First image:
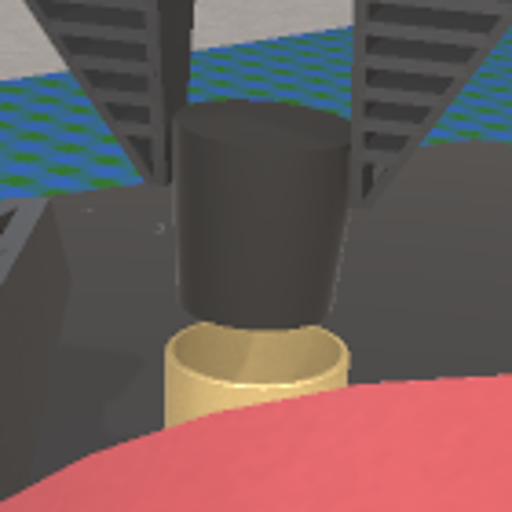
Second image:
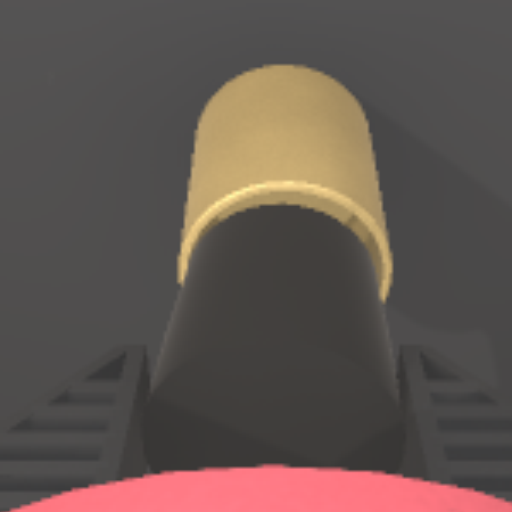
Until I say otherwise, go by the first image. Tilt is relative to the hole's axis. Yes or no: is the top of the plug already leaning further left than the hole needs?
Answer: no
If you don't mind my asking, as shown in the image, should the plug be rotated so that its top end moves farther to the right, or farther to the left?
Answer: Its top end should move 2° farther to the left.
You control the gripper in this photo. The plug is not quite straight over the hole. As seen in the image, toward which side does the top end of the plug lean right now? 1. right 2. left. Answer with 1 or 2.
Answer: 1
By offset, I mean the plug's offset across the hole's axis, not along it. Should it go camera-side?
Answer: No.
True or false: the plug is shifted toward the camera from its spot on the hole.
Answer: True
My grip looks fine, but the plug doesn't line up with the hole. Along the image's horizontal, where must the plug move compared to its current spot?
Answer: To the right of it.
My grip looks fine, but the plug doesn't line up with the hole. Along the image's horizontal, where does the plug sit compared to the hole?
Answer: To the left of it.
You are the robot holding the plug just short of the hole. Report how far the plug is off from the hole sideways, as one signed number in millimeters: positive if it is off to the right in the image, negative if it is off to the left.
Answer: -1 mm
